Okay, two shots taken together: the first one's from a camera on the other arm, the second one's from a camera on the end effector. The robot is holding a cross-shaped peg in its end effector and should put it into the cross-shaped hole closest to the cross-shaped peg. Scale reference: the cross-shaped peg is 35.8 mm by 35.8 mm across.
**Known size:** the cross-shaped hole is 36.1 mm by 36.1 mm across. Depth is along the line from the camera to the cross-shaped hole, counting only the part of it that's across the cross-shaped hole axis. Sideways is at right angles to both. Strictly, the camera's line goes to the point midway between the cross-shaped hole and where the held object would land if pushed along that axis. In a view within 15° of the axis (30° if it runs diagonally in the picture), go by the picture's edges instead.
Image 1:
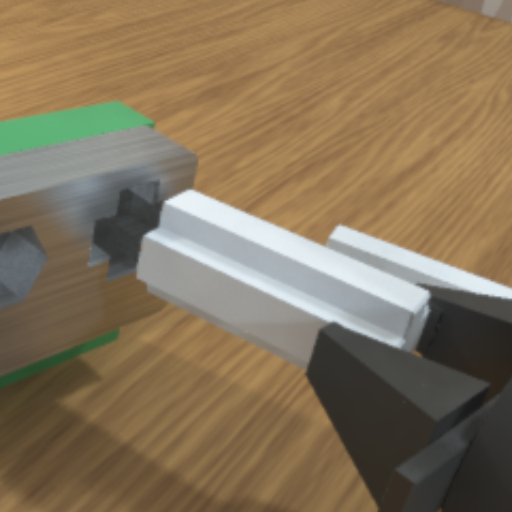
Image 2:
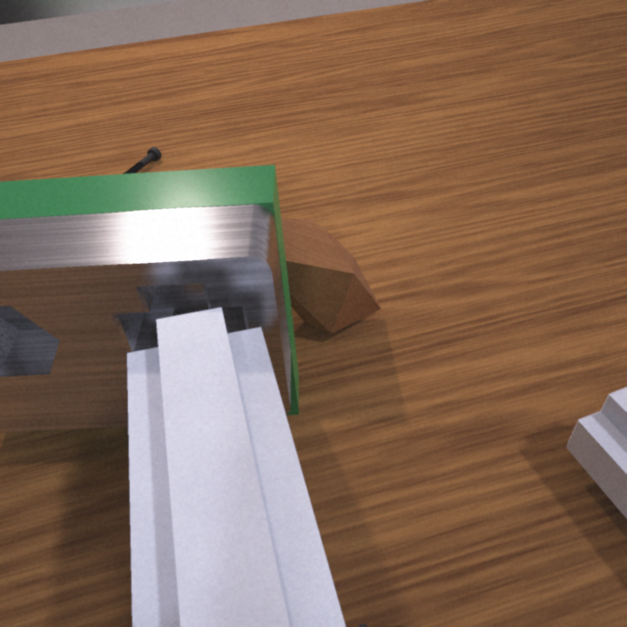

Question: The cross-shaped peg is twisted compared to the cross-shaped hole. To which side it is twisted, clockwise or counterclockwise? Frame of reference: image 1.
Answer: Clockwise

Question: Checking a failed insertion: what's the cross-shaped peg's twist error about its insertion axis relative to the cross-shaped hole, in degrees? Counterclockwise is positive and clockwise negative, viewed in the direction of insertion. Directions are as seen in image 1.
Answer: -2°

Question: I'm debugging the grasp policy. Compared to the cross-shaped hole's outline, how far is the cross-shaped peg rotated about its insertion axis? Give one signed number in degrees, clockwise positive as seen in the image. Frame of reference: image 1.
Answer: 2°

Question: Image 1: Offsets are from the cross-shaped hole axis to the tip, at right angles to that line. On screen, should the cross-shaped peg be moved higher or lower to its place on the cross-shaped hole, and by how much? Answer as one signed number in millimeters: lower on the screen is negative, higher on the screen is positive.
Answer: -4 mm

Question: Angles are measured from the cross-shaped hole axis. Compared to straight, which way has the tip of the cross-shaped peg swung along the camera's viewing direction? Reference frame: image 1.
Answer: Toward the camera

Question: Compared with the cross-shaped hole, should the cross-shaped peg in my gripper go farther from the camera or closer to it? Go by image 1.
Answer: It should go closer to the camera.

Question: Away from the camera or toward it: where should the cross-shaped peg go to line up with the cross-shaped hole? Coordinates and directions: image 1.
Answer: Toward it

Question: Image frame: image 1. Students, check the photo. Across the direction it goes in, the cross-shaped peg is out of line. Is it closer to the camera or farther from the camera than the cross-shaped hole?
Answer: Farther

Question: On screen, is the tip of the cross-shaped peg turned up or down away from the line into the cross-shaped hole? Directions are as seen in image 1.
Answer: down

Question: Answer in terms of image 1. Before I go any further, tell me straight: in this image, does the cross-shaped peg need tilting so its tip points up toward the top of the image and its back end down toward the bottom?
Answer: Yes

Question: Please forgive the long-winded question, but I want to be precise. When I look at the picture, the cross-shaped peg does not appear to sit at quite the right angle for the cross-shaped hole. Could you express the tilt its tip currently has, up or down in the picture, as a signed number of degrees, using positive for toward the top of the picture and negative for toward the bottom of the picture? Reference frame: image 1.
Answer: -9°
